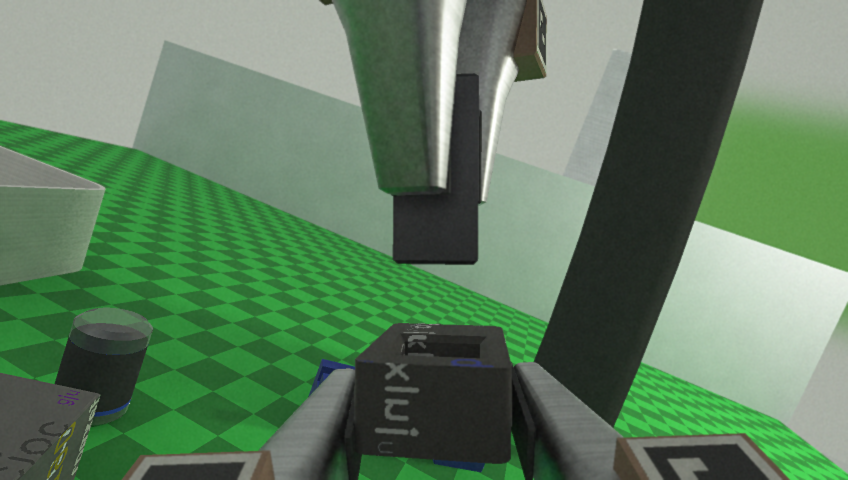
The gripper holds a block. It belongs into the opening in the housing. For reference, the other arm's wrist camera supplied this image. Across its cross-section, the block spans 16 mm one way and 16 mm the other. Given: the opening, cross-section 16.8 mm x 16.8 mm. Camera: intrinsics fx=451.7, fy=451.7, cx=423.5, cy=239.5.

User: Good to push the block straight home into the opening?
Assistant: Yes. It's lined up and straight, so slide it straight in.
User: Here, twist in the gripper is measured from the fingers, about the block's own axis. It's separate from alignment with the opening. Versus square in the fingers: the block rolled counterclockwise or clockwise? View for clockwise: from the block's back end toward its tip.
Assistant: Counterclockwise
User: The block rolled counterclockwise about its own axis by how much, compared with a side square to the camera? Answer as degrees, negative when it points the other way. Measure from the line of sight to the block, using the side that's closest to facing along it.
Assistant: -5
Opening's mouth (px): (438, 344)
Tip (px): (438, 263)
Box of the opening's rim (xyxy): [390, 334, 480, 356]
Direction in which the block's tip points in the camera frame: [-0.01, 1.00, -0.01]
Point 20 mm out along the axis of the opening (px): (439, 246)
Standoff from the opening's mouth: 1.67 cm
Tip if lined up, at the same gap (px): (439, 263)
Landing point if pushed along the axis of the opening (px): (438, 344)
